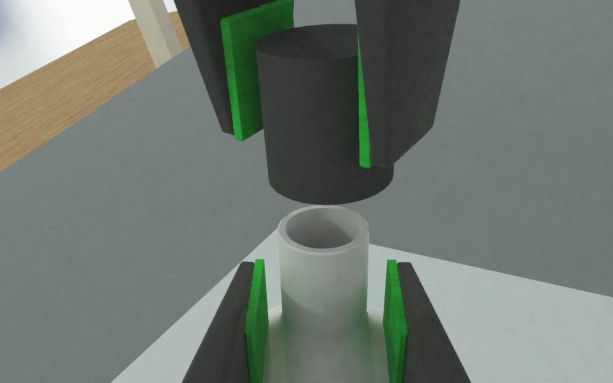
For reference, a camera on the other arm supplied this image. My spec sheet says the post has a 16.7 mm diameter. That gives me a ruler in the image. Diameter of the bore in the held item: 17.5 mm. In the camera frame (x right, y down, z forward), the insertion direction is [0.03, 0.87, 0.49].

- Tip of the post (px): (323,227)
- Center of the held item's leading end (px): (330,175)
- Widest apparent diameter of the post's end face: 92 px
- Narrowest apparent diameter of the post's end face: 50 px
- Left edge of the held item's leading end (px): (268,177)
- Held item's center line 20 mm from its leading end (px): (326,63)
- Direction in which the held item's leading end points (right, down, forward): [0.06, 0.88, 0.48]

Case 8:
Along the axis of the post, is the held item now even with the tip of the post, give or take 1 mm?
No
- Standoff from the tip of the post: 9.4 mm
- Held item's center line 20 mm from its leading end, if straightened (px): (329,63)
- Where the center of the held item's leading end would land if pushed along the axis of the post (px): (331,220)

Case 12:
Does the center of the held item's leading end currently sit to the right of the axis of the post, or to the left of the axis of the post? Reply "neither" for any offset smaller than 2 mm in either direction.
neither

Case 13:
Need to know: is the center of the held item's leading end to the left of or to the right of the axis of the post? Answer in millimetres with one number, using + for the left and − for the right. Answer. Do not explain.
-1.5

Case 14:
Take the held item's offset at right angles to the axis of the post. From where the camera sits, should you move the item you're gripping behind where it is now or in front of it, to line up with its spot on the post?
In front
